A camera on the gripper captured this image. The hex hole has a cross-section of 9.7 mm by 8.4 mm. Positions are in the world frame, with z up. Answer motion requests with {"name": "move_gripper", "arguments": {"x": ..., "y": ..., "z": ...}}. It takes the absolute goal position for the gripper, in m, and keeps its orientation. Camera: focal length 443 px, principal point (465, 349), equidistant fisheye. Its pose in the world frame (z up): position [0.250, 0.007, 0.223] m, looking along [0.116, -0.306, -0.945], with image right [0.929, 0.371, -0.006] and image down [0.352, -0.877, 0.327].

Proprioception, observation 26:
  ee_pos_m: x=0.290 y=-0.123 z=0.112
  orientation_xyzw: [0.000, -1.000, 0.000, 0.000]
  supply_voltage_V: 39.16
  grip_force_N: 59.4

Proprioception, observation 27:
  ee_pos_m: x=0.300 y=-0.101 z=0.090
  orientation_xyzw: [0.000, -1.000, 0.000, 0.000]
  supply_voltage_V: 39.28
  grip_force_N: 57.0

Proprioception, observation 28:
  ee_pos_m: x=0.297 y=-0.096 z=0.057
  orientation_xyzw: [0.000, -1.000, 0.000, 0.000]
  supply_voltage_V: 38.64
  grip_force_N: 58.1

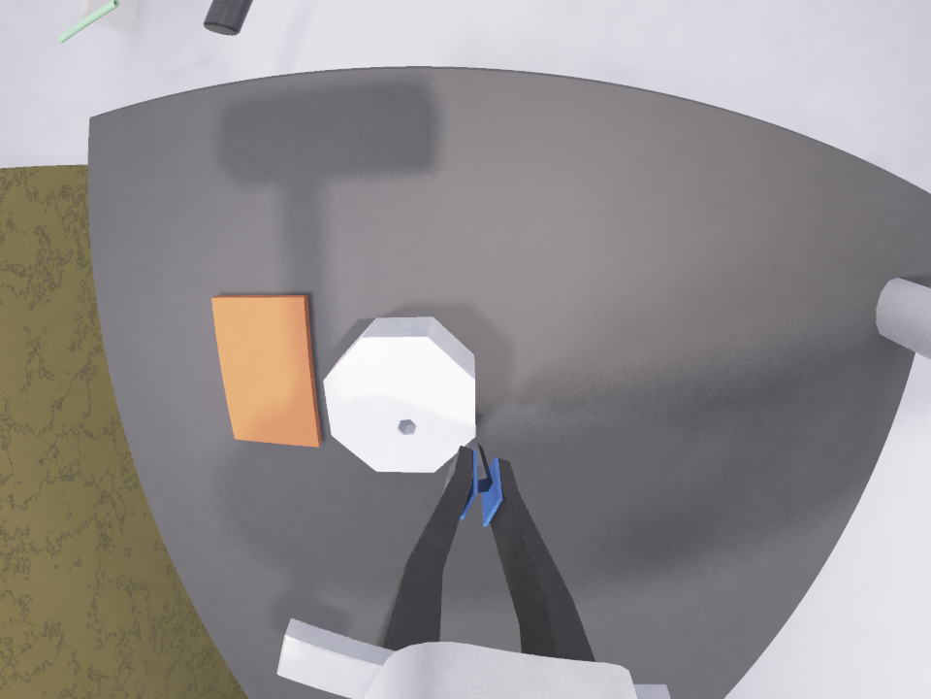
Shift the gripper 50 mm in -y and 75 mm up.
{"name": "move_gripper", "arguments": {"x": 0.297, "y": -0.146, "z": 0.132}}
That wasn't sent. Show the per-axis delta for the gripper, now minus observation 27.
x=-0.003 y=0.005 z=-0.033
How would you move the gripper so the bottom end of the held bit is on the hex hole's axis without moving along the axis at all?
{"name": "move_gripper", "arguments": {"x": 0.264, "y": -0.101, "z": 0.057}}
